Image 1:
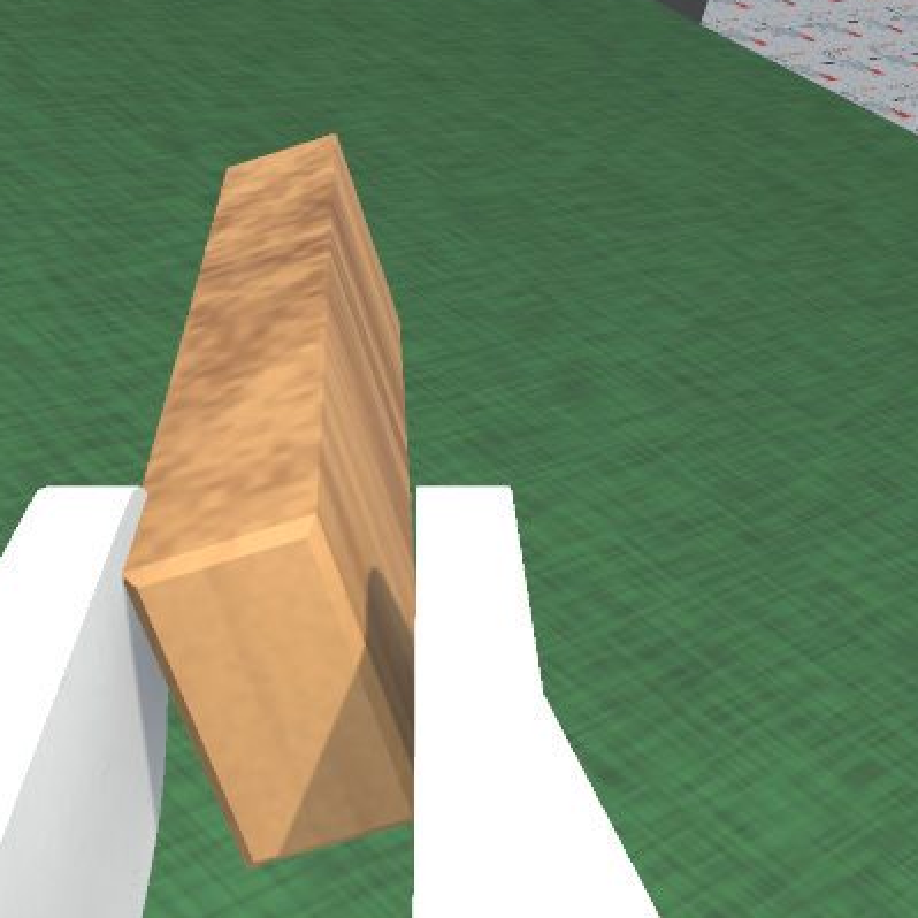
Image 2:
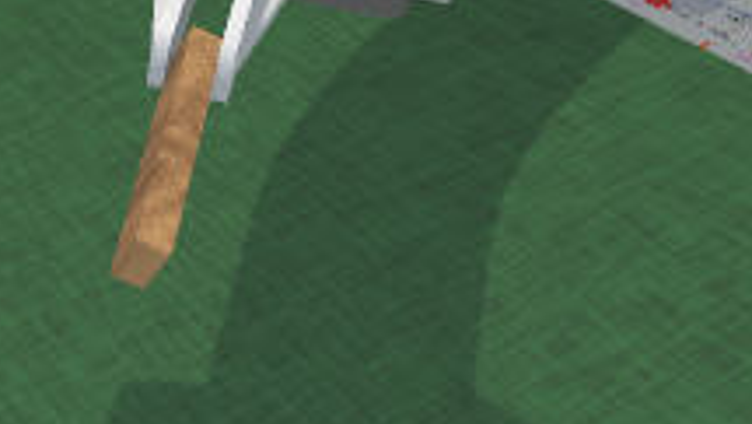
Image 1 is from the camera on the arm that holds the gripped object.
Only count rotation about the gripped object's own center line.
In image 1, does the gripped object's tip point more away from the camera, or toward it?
away

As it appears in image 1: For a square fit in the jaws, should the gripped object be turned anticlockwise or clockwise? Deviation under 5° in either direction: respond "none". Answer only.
clockwise
